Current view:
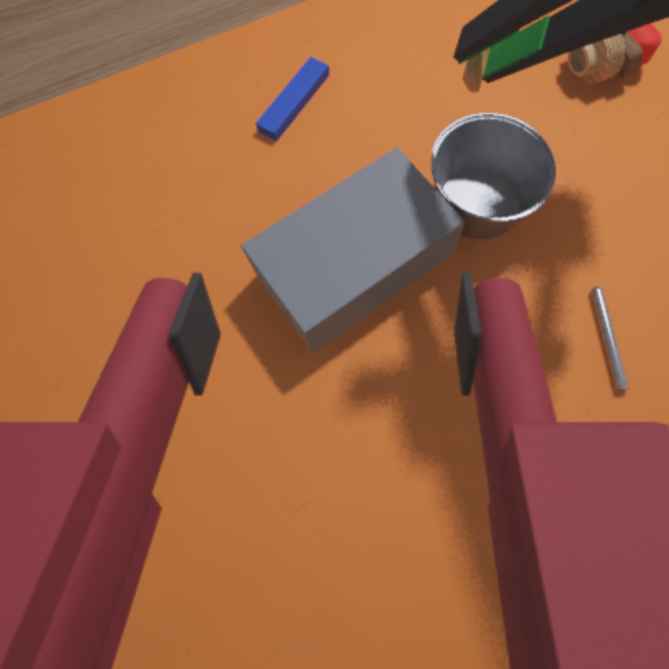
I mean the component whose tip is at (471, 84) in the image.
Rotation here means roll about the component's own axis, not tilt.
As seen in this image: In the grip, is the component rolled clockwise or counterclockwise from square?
clockwise

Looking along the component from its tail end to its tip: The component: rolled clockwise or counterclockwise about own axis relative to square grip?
counterclockwise

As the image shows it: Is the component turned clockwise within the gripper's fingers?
yes

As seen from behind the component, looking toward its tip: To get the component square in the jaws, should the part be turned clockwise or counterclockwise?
clockwise
